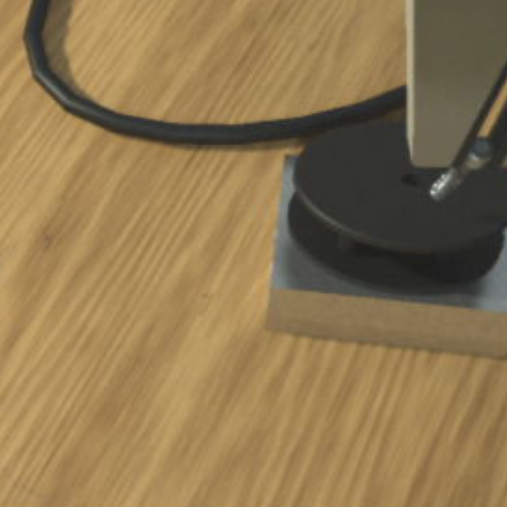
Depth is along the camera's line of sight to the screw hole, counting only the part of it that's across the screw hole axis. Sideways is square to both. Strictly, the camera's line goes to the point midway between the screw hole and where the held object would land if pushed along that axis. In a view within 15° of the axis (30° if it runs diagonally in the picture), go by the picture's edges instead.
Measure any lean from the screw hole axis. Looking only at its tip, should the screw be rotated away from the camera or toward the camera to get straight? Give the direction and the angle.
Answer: Toward the camera, 28°
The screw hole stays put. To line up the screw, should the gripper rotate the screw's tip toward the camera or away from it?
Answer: Rotate the tip 28° toward the camera.
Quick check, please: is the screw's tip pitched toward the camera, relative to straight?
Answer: No
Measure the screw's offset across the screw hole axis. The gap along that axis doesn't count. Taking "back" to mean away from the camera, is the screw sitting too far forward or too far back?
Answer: too far forward
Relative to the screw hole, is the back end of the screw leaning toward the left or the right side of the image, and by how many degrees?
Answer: Toward the right side, 15 degrees
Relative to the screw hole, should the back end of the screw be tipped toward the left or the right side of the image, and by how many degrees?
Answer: Toward the left side, 15 degrees
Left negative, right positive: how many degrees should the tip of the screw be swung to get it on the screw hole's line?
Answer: 15°
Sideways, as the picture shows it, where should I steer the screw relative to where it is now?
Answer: Further left
